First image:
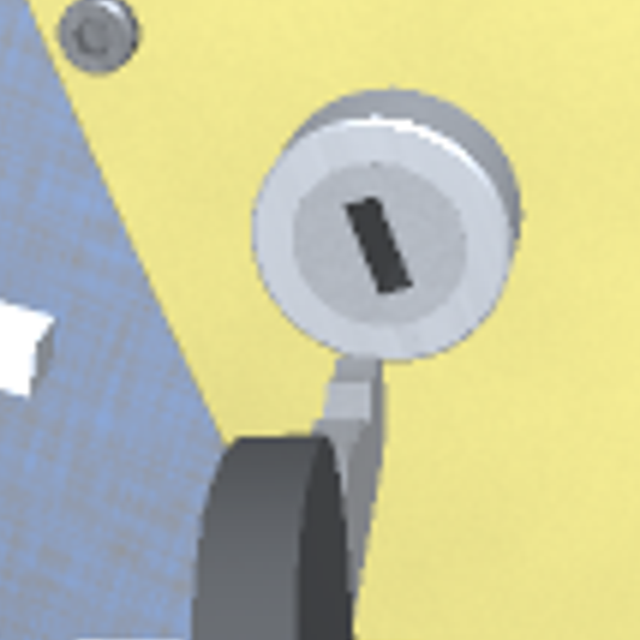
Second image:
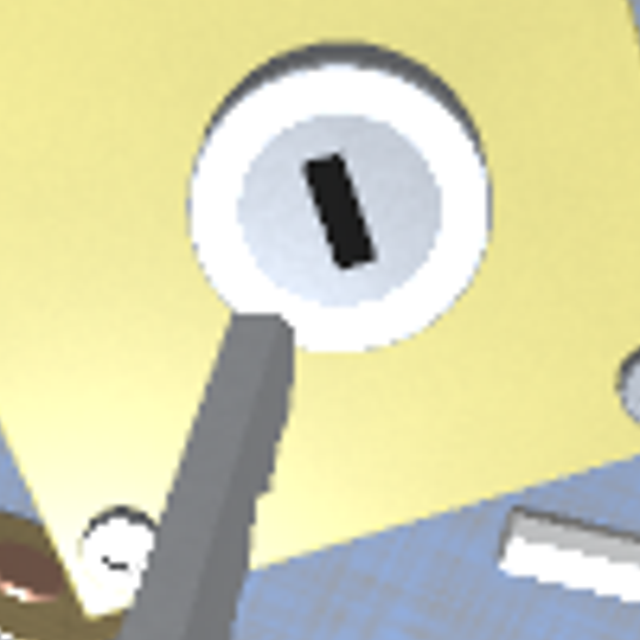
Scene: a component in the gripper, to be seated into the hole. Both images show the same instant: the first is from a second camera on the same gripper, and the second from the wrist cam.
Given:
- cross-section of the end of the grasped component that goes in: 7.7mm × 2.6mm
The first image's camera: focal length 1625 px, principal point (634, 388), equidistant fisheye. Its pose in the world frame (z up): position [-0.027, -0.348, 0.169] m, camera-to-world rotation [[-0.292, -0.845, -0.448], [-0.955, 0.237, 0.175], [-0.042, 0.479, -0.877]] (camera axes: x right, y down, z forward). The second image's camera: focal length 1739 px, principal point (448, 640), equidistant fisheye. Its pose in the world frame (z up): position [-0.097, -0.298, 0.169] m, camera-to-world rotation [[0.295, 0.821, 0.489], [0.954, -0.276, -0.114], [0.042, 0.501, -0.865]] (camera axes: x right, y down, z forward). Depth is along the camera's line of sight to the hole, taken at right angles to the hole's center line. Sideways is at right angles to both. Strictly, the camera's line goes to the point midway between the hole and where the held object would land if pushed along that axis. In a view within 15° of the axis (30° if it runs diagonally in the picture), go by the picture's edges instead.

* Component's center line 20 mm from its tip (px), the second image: (200, 575)
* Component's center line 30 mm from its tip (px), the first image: (314, 578)
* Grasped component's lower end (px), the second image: (271, 345)
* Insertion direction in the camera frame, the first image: [0.04, -0.48, 0.88]
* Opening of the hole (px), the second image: (339, 211)
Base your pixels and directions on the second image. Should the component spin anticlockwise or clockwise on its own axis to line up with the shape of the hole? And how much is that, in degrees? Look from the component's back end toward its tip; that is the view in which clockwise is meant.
Anticlockwise, 17°
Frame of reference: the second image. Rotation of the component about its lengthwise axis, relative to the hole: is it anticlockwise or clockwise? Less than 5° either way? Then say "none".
Clockwise
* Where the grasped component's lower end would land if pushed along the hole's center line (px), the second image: (289, 225)
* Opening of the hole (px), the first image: (378, 246)
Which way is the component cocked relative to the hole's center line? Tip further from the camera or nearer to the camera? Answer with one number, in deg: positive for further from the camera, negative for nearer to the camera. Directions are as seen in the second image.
-12
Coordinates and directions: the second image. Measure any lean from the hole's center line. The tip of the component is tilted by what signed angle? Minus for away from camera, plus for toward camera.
+12°
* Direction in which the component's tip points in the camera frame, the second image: [0.08, -0.65, 0.75]
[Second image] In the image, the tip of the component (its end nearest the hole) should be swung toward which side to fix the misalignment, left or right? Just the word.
left
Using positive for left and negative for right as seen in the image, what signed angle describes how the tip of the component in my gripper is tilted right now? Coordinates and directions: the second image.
-5°
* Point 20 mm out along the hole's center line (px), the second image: (334, 309)
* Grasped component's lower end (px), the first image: (363, 382)
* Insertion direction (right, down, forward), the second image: [-0.04, -0.50, 0.86]
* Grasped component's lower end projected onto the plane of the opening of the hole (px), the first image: (421, 236)
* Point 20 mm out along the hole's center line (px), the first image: (324, 368)
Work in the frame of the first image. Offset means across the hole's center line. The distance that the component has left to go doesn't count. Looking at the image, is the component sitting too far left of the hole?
No
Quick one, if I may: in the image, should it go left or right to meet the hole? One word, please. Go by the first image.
left
